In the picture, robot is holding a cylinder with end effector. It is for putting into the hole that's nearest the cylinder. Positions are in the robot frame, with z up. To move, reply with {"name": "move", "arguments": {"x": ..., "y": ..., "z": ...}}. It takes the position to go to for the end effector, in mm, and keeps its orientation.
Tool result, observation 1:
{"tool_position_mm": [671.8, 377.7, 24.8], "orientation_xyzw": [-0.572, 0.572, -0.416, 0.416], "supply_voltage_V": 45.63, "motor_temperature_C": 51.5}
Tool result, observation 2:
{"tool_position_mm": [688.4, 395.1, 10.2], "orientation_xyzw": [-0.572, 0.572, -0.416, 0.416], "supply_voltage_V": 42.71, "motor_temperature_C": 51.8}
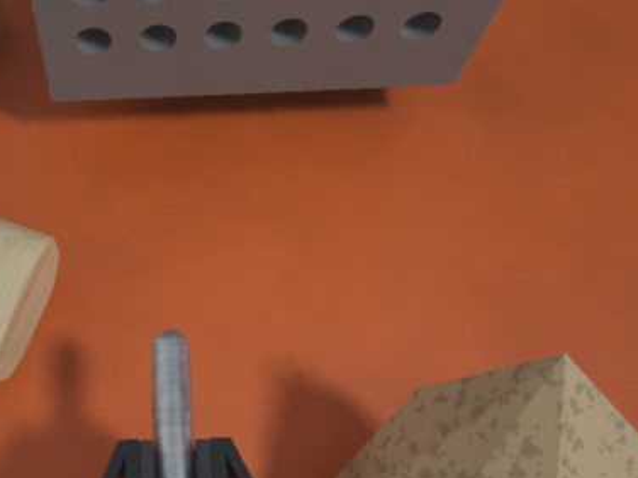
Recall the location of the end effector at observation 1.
[671.8, 377.7, 24.8]
